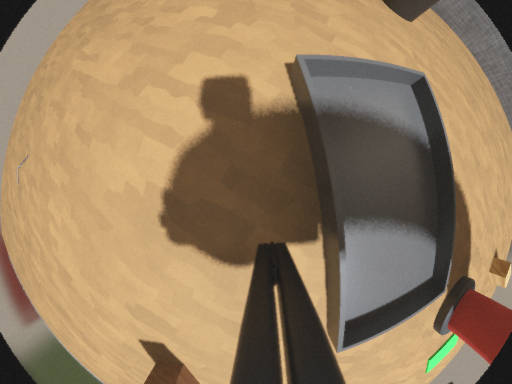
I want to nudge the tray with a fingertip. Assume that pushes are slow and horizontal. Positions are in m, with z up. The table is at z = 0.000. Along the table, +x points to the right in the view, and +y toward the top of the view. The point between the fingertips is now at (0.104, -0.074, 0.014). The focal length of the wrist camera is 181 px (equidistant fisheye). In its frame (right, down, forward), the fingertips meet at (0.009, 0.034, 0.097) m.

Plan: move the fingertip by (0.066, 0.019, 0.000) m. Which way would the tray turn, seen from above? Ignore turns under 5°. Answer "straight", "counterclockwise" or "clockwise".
straight

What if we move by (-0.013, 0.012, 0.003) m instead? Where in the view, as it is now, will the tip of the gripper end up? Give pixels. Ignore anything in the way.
(247, 234)

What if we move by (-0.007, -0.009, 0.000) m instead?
(258, 268)

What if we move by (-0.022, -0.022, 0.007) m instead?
(233, 292)
